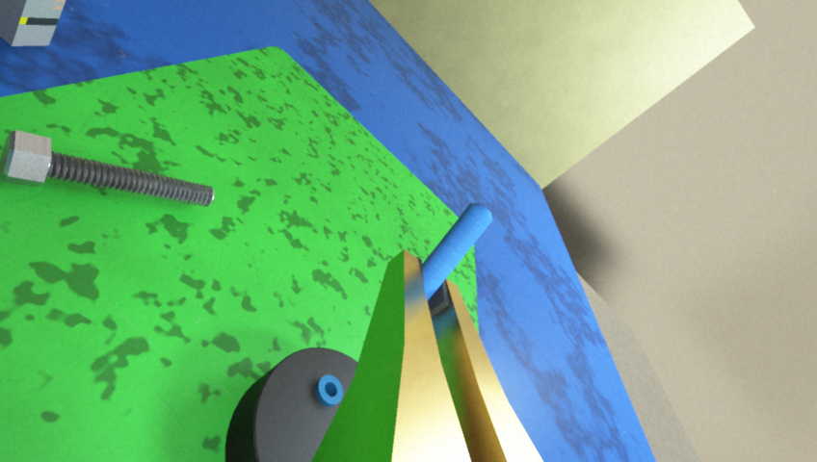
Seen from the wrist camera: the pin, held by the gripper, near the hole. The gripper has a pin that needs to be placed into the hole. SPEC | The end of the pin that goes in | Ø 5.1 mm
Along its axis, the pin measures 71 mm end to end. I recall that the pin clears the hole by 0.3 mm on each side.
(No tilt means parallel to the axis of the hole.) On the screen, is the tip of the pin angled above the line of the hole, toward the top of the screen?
No
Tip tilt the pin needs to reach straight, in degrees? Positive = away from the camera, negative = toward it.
+16°
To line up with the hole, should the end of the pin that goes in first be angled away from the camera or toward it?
away
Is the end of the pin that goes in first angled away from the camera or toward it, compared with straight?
toward
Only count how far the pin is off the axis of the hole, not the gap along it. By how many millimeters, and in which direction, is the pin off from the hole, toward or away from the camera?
2.3 mm toward the camera
